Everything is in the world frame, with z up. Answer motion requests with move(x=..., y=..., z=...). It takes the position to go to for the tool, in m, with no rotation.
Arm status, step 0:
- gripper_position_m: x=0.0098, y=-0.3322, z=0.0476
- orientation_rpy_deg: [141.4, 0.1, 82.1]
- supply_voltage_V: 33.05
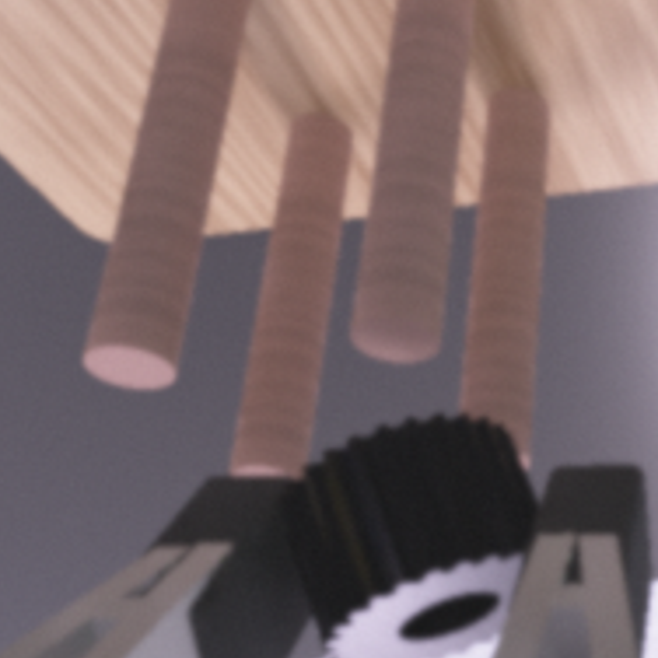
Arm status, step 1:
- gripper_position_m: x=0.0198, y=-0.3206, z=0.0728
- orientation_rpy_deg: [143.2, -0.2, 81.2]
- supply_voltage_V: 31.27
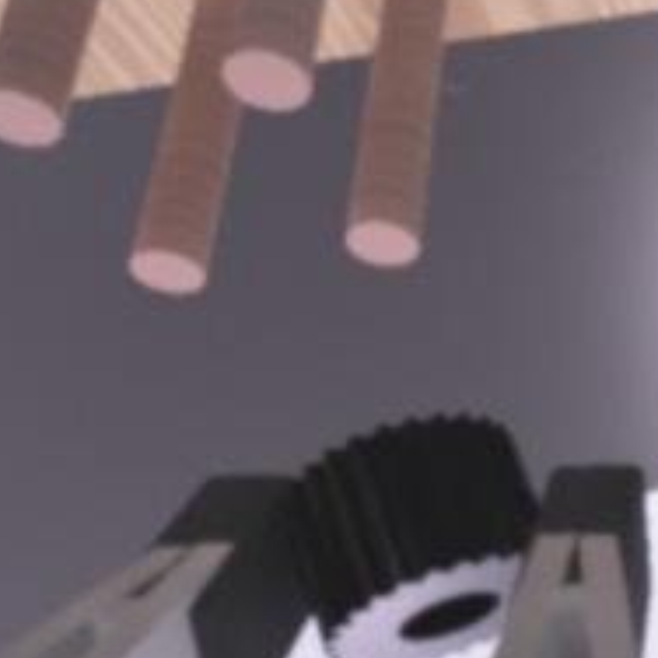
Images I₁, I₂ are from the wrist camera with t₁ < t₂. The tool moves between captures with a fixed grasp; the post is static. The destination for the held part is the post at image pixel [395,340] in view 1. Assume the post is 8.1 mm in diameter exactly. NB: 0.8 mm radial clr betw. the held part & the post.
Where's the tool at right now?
x=0.0198, y=-0.3206, z=0.0728
